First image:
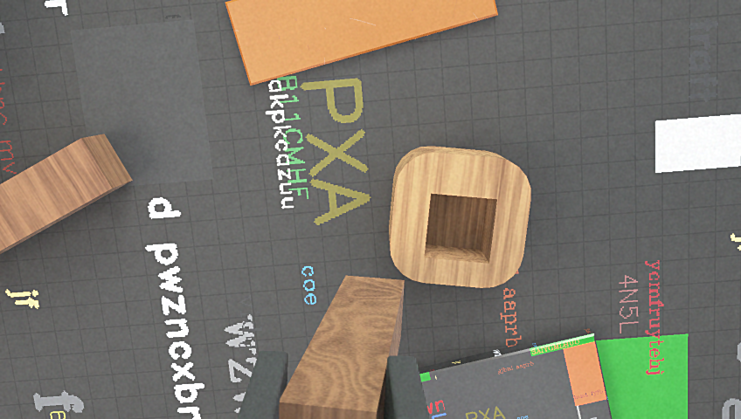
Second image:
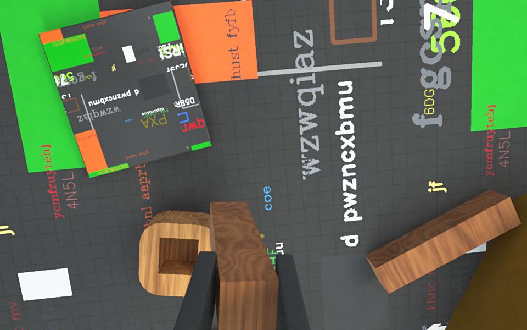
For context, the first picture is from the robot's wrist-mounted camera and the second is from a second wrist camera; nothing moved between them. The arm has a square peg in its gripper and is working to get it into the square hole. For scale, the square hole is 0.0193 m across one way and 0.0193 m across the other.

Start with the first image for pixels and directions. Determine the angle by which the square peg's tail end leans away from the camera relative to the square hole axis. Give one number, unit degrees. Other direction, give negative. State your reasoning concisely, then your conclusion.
Tip at (373, 306)
50 mm back along its center line: (349, 379)
If it were straight, that would be at (372, 381)
The difference has a component of 6.4 px closer to the camera
At about 4.35 px/mm, that's 6.4 / 4.35 = 1.5 mm
Its tail end leans asin(1.5 / 50) = 2° that way, so its tip points farther from the camera
Answer: -2
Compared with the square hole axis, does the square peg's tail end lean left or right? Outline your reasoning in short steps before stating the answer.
Tip at (373, 306)
50 mm back along its center line: (349, 379)
If it were straight, that would be at (372, 381)
The difference has a component of 21.8 px left
At about 4.6 px/mm, that's 21.8 / 4.6 = 4.7 mm
Its tail end leans asin(4.7 / 50) = 5° that way, so its tip points right
Answer: left
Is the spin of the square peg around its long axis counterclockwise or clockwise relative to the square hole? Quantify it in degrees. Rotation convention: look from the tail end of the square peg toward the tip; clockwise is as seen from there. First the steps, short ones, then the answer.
Across its tip, its midline runs from (344, 303) to (402, 308)
Matched to the square hole, that would run from (344, 302) to (402, 309)
So it's rolled about 2° counterclockwise
Answer: 2° counterclockwise
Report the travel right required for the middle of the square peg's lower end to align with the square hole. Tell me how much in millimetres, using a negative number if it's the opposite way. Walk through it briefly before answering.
Tip at (373, 306), square hole at (460, 228)
Gap along the axis ≈ 6.5 mm
Pushed straight in, it lands at (373, 298)
Its miss has a component of 99.7 px left
Scale that way ≈ 3.38 px/mm
Offset = 99.7 / 3.38 = 29.5 mm
Answer: 29.5
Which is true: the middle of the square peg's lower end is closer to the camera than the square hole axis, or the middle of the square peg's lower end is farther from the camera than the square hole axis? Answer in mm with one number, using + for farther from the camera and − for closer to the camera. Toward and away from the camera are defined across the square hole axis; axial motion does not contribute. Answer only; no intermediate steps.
15.5
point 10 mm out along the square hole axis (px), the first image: (464, 236)
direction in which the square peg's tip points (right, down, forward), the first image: [0.11, -0.17, 0.98]
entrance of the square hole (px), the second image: (178, 256)
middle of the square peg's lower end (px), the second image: (227, 218)
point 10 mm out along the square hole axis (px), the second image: (175, 265)
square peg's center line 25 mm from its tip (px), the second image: (232, 237)
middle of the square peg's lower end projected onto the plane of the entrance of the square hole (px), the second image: (228, 214)
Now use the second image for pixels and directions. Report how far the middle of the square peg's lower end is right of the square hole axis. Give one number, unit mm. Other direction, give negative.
19.4
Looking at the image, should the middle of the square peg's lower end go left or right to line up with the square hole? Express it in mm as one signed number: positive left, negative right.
19.4
